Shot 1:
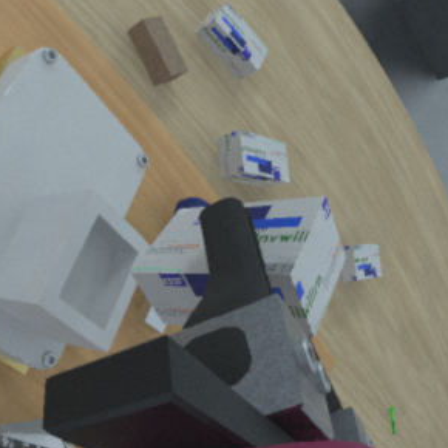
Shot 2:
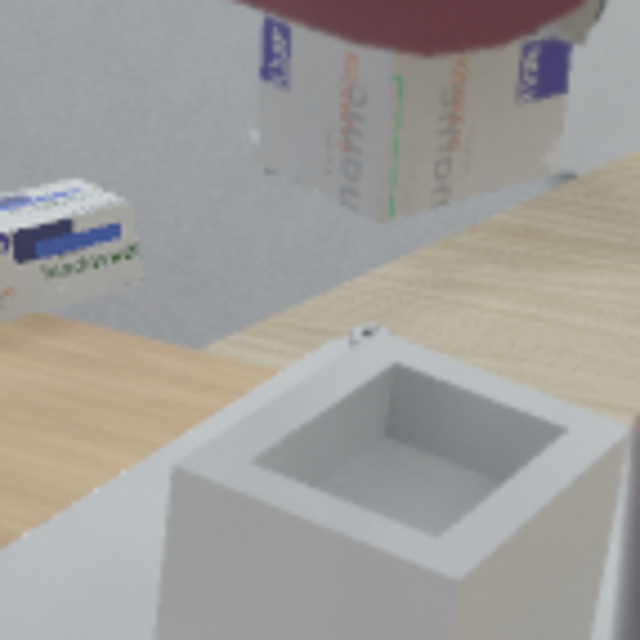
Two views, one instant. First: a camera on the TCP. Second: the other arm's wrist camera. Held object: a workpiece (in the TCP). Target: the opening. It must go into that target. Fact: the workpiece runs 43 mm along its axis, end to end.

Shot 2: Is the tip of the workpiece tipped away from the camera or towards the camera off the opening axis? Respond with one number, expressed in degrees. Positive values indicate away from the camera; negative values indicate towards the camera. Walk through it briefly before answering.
If it were straight, the workpiece would be seen about 66° from end-on
It's seen about 68° from end-on
Its rear end leans 68 - 66 = 2° away from the camera, so its tip points towards the camera
So: -2
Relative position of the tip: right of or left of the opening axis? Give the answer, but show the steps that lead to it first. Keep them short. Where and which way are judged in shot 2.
Tip at [410, 168], opening at [415, 444]
Gap along the axis ≈ 31.3 mm
Pushed straight in, it lands at [373, 425]
Its miss has a component of 44.6 px left
Scale that way ≈ 9.26 px/mm
Offset = 44.6 / 9.26 = 4.8 mm
So: left
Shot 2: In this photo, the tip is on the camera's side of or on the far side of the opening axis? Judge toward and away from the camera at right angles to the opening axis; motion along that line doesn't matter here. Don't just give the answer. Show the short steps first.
Shot 2: tip at [410, 168], opening at [415, 444]
Shot 1: tip at [171, 265], opening at [101, 273]
Let g be the gap along the axis, d the offset away from shot 2's camera, and s the offset to the right in shot 2
s ≈ -4.8 mm
In shot 2 it looks 28.7 mm out along the axis: 0.87 g + 0.5 d + 0.01 s = 28.7
In shot 1 it looks -3.3 mm across the axis (down is positive): -1.0 d + 0.03 s = -3.3
Solving: g = 31.2 mm, d = 3.2 mm
So: far side
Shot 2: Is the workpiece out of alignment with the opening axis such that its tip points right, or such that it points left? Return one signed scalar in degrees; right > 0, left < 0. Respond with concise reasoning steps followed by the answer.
Tip at [410, 168]
10 mm back along its center line: [417, 78]
If it were straight, that would be at [423, 80]
The difference has a component of 5.7 px left
At about 9.93 px/mm, that's 5.7 / 9.93 = 0.6 mm
Its rear end leans asin(0.6 / 10) = 3° that way, so its tip points right
So: 3
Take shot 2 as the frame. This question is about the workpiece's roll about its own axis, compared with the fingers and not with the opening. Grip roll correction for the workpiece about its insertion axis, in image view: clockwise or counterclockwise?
counterclockwise
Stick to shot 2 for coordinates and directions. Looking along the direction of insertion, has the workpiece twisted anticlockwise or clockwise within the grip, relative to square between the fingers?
clockwise
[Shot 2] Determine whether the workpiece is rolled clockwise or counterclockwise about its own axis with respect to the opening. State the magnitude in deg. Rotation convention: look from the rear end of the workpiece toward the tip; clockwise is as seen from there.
clockwise, 16°
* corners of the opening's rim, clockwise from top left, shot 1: [98, 213], [138, 252], [104, 330], [58, 296]
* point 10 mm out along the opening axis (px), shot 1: [124, 274]
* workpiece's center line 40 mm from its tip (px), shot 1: [308, 265]
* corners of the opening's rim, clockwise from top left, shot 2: [247, 462], [395, 361], [569, 429], [438, 538]
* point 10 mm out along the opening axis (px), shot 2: [427, 365]
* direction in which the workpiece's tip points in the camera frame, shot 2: [-0.17, 0.89, 0.42]
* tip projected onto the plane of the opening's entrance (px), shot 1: [91, 261]
